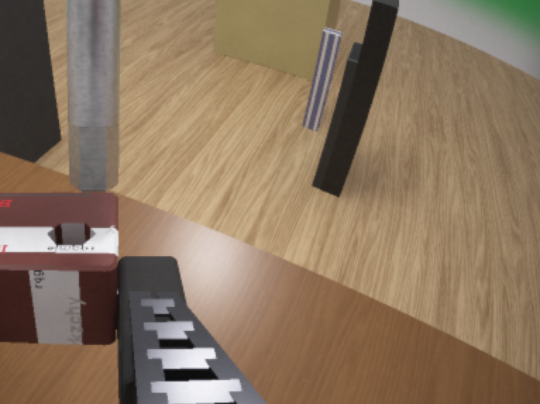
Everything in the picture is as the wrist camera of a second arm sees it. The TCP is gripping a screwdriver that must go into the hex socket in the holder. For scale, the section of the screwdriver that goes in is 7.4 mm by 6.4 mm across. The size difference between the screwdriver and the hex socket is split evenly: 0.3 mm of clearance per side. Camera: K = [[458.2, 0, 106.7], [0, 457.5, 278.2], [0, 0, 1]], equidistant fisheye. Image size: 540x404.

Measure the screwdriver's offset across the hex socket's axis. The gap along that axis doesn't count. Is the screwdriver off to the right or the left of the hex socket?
It's off to the right.
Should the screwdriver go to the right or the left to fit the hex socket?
It should go to the left.
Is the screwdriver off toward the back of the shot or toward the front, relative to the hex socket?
Toward the front
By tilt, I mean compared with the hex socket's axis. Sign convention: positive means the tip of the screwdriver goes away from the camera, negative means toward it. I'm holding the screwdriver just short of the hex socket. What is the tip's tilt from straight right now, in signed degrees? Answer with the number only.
-6
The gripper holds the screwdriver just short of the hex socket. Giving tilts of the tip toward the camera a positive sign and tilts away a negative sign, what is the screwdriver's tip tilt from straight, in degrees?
+6°
